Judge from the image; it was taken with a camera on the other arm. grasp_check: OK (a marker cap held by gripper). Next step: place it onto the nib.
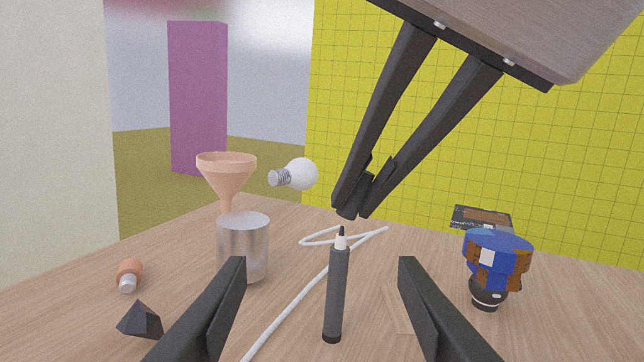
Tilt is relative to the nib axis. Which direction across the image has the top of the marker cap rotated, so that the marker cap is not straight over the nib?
Right
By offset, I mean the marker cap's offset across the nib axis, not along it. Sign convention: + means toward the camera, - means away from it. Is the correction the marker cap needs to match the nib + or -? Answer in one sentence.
The correction is -.
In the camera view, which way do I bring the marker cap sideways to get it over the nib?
To the left
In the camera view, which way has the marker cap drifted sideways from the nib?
To the right
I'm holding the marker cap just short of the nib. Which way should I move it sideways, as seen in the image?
Left.
